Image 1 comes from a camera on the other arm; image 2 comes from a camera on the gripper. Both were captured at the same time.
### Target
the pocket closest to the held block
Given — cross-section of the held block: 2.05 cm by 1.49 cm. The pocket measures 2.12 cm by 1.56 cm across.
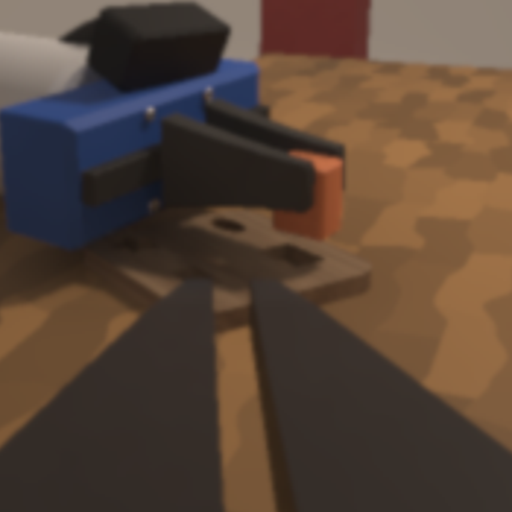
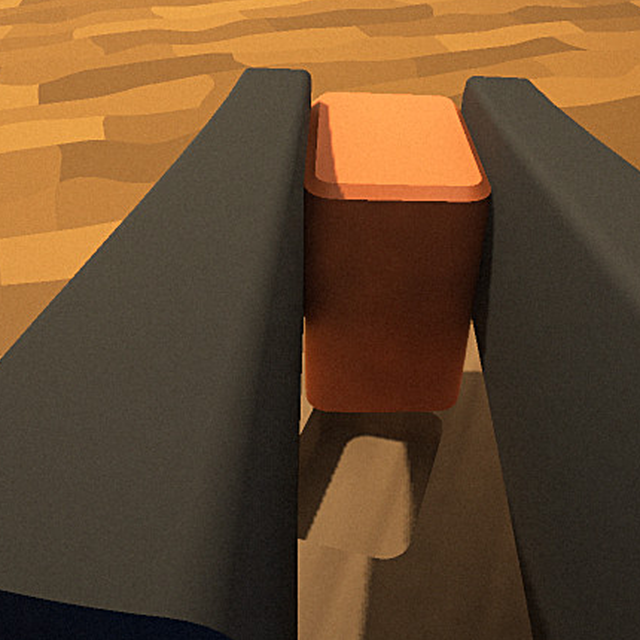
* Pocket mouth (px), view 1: (291, 254)
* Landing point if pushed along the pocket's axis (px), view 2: (379, 418)
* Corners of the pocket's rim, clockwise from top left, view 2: (321, 390), (447, 414), (403, 563), (254, 526)
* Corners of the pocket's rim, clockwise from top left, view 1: (256, 250), (289, 242), (327, 259), (293, 268)
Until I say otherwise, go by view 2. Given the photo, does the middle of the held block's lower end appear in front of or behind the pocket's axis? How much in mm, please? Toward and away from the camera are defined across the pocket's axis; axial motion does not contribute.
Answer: Behind, 8 mm
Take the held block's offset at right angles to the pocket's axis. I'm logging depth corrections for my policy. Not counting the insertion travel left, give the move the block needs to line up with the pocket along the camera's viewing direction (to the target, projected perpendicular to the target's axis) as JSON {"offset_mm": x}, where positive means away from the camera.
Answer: {"offset_mm": -8}
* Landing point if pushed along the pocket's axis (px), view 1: (305, 261)
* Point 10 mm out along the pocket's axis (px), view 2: (354, 410)
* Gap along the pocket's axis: 12 mm
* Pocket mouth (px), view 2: (357, 469)
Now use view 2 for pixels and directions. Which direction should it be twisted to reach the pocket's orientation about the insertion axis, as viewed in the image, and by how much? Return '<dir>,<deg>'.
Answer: clockwise,18.9
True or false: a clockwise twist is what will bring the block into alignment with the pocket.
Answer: True
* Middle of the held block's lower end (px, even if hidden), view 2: (377, 347)
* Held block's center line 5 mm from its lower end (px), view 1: (307, 216)
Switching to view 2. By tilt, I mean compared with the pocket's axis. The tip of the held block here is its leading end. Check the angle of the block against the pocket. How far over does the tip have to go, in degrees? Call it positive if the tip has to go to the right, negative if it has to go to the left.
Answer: +3.6°
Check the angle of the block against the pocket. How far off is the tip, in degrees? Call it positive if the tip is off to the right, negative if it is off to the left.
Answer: -3.6°
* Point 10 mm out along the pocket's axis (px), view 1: (292, 228)
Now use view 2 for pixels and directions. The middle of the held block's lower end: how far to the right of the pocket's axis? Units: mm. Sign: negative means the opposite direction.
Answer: 3
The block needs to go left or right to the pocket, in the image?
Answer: Left
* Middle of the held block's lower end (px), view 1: (306, 229)
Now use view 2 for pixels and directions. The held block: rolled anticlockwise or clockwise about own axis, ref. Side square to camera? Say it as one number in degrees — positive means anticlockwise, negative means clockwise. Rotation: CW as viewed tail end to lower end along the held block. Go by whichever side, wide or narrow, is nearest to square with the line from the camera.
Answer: 5.6
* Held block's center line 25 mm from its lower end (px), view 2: (392, 135)
